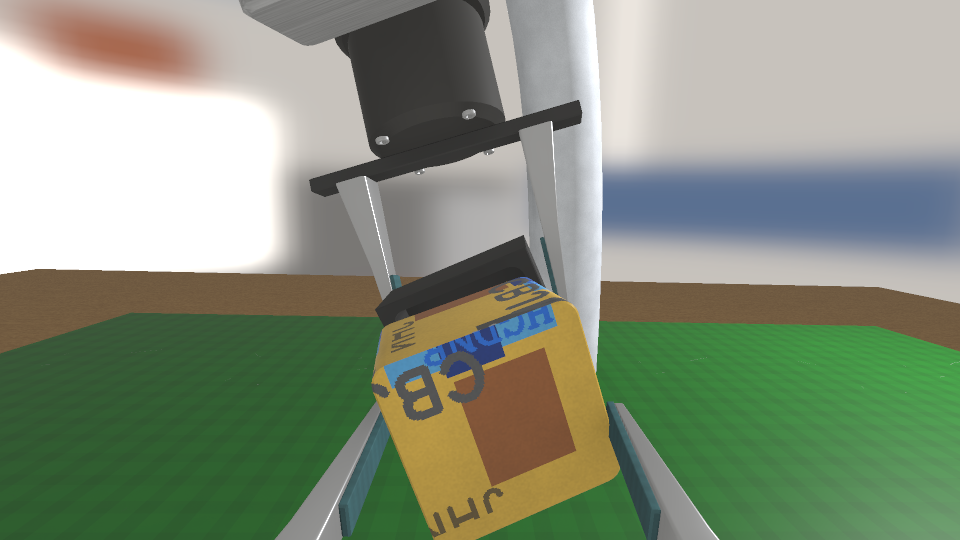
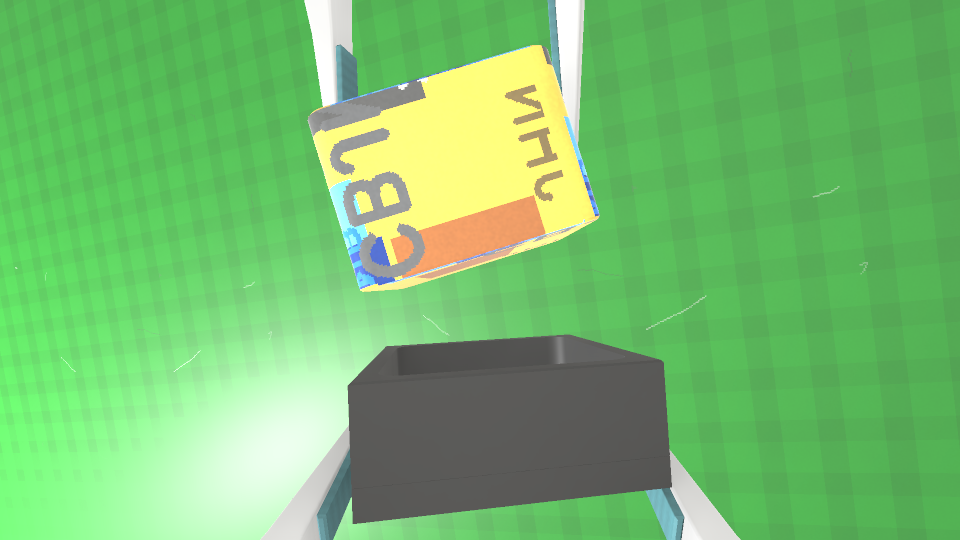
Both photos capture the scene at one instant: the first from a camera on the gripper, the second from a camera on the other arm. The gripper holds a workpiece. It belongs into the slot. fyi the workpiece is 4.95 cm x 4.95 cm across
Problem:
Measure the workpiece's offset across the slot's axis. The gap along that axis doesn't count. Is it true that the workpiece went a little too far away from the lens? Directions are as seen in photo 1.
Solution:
No
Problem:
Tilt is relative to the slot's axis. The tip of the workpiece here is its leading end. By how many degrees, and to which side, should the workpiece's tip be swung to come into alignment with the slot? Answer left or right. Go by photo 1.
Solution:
12.5 degrees, right
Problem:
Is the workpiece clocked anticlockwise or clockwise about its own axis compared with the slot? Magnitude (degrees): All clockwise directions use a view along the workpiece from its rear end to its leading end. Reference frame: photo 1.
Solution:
6.1 degrees clockwise
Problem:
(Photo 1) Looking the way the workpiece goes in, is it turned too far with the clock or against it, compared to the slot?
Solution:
With it
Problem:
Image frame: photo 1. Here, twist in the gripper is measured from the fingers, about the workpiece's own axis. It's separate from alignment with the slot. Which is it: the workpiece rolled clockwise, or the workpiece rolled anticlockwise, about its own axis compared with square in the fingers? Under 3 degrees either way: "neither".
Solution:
Anticlockwise
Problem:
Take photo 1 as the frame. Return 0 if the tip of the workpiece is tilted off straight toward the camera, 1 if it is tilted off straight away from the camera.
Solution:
1
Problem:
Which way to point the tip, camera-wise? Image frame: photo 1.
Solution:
Toward the camera.
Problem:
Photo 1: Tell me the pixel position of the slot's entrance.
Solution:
(482, 350)
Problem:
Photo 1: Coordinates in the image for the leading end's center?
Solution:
(480, 372)
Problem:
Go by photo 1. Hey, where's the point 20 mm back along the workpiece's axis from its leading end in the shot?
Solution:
(493, 400)
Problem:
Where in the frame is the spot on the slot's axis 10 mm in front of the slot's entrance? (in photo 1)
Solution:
(480, 362)
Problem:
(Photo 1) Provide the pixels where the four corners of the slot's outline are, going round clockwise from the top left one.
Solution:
(390, 315), (519, 262), (571, 384), (449, 429)
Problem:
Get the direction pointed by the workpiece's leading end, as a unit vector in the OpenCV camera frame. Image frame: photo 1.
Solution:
[-0.19, -0.16, 0.97]
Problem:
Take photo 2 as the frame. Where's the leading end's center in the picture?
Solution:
(481, 260)
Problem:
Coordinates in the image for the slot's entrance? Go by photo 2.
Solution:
(492, 351)
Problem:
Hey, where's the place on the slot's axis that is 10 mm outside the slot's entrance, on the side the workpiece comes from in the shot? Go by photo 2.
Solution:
(490, 311)
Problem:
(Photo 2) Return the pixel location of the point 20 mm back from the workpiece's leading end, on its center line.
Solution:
(457, 182)
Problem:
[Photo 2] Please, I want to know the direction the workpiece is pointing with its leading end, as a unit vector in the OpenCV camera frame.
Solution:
[0.30, 0.95, -0.01]
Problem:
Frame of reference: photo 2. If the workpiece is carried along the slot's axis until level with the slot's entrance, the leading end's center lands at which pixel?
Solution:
(486, 353)
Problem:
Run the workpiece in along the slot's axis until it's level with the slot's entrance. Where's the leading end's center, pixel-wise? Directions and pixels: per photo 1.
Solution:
(484, 343)
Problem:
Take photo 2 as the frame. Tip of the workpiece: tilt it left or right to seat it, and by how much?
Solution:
Left by 14.4°
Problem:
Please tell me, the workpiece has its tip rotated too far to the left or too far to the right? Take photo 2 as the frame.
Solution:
Too far to the right.
